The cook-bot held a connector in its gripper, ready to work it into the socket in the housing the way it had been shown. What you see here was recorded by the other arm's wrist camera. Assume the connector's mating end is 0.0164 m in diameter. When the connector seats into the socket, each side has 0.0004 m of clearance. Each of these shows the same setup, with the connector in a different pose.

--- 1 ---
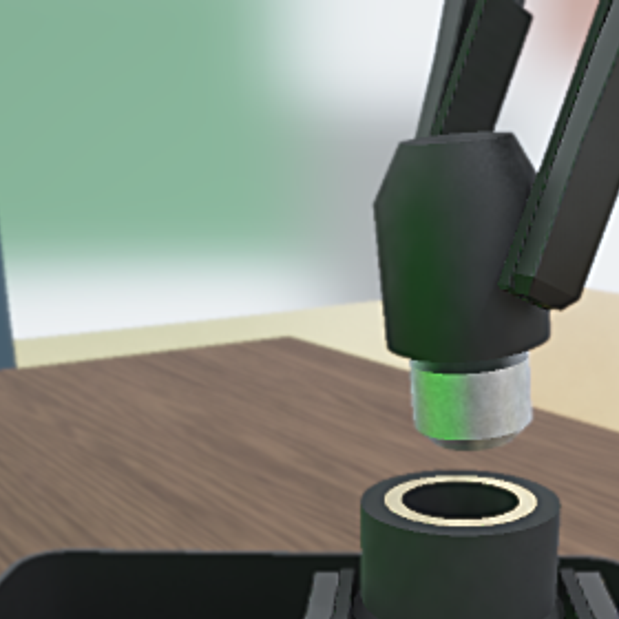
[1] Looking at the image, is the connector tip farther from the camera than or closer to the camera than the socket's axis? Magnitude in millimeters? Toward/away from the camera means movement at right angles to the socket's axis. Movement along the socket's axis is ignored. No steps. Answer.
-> 0.3 mm farther

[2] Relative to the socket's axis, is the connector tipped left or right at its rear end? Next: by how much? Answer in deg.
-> 5 degrees left
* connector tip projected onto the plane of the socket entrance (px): (472, 499)

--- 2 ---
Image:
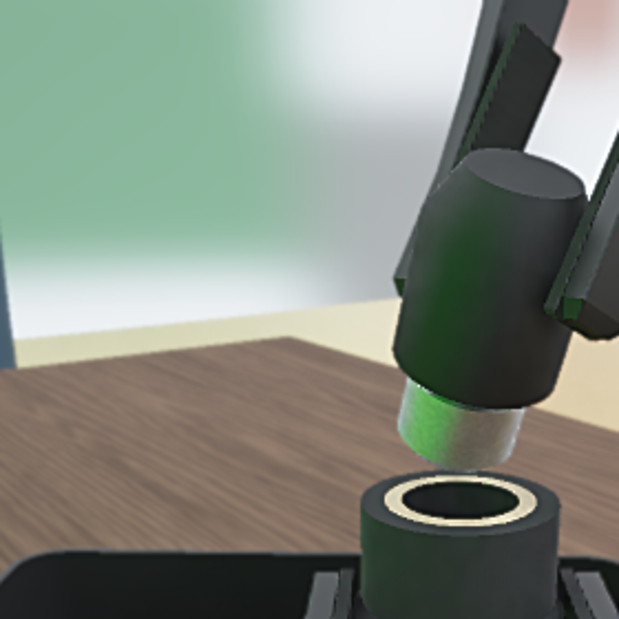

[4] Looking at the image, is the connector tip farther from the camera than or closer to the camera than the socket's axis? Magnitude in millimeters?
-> 1.0 mm closer

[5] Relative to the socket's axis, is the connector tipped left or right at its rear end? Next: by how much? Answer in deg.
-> 12 degrees right
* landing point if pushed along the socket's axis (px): (450, 501)

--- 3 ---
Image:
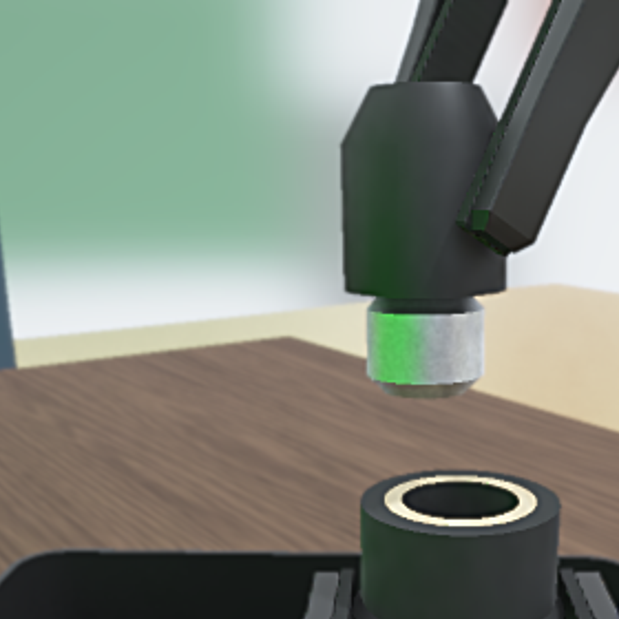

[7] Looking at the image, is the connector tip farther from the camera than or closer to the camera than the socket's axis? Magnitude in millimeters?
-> 2.7 mm farther

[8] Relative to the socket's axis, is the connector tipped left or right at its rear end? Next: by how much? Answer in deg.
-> 1 degree left
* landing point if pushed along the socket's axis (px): (424, 493)
